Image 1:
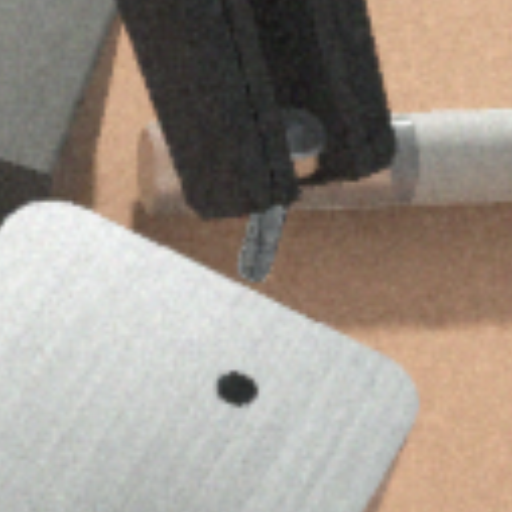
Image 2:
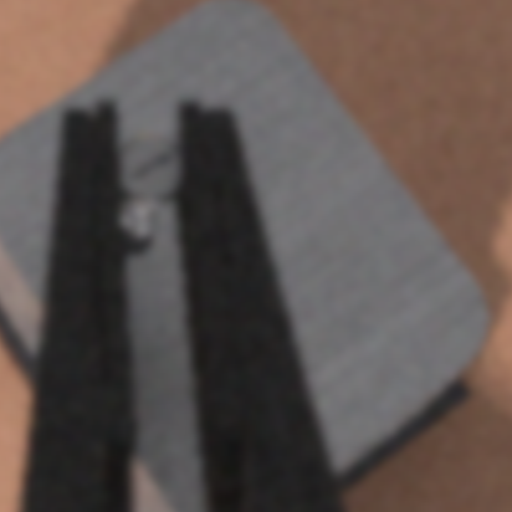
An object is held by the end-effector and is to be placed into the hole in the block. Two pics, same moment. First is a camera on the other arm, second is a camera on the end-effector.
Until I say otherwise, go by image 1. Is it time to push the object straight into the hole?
No. Move the object 0.16 cm to the right and 0.15 cm nearer to the camera. Then slide it straight in.
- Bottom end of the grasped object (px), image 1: (253, 269)
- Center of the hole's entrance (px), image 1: (236, 388)
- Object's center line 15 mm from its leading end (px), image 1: (286, 156)
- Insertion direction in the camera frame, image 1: [-0.10, 0.57, 0.82]
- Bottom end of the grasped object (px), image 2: (141, 221)
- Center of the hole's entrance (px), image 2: (132, 236)
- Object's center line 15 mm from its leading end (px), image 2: (148, 177)
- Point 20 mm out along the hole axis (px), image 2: (141, 183)
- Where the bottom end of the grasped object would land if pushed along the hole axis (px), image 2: (135, 258)
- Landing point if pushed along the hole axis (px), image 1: (223, 372)
